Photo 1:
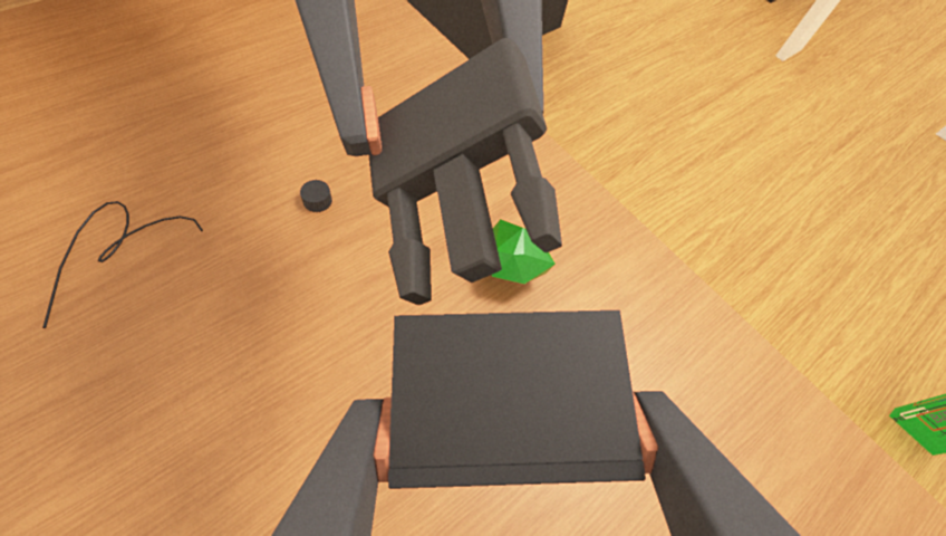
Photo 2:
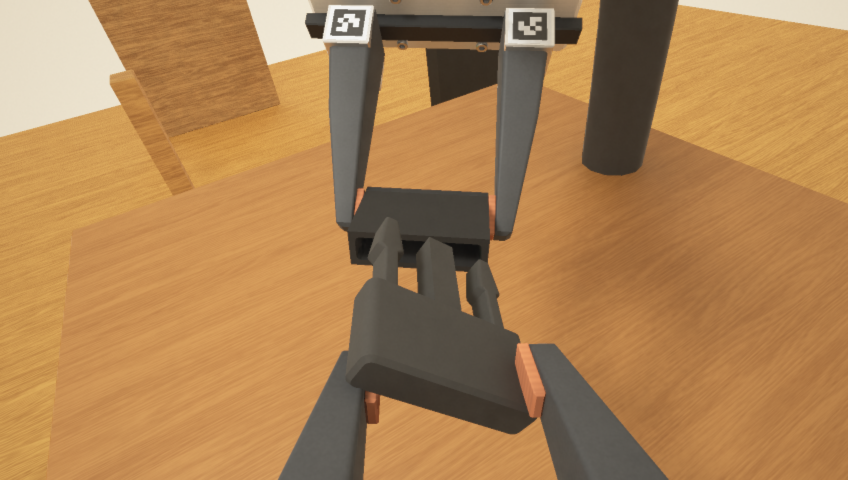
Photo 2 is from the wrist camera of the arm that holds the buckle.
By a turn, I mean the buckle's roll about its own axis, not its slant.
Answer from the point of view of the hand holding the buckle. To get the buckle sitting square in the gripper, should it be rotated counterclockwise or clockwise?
counterclockwise
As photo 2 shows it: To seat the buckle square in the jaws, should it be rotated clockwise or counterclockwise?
counterclockwise
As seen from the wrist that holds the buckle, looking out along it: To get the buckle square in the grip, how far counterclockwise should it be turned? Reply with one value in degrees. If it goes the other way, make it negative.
31
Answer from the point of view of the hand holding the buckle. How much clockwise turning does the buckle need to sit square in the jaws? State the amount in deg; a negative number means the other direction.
-31
